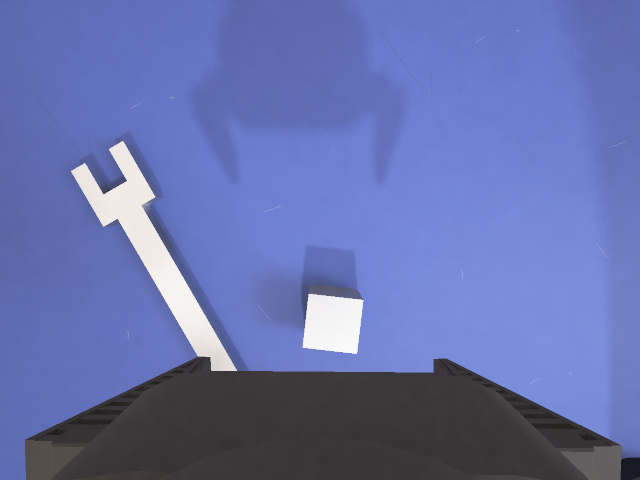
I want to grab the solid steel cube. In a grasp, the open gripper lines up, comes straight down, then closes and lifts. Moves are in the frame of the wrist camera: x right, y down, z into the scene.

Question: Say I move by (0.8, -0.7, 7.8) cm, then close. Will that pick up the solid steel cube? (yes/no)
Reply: yes

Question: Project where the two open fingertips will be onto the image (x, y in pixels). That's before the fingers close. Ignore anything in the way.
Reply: (262, 309) and (404, 310)

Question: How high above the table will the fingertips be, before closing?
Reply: 2.8 cm

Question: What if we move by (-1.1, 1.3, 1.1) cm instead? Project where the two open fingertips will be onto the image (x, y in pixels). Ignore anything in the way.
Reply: (194, 386) and (400, 387)

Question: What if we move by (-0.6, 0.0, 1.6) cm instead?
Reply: (207, 353) and (407, 354)

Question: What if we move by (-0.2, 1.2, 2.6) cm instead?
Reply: (223, 369) and (409, 371)

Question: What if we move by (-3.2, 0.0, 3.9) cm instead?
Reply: (174, 338) and (347, 339)

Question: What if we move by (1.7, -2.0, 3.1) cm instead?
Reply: (265, 302) and (446, 303)

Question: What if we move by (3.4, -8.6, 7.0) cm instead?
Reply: (302, 183) and (449, 184)

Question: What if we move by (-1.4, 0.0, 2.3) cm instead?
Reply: (197, 348) and (387, 350)

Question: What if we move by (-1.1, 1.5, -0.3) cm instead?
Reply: (182, 406) and (408, 408)
